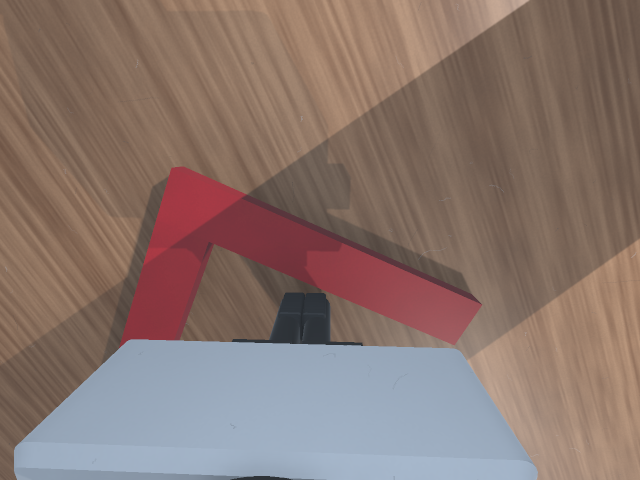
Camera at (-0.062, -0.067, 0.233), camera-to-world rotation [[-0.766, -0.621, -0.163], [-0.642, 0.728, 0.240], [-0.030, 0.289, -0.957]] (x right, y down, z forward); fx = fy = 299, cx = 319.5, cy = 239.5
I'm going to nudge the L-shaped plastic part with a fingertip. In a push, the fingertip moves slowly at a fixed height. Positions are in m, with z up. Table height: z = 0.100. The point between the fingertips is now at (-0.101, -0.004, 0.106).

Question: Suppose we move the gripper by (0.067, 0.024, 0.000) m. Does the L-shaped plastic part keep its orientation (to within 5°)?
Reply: Yes

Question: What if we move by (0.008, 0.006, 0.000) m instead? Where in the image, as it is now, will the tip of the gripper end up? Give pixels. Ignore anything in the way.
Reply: (284, 310)
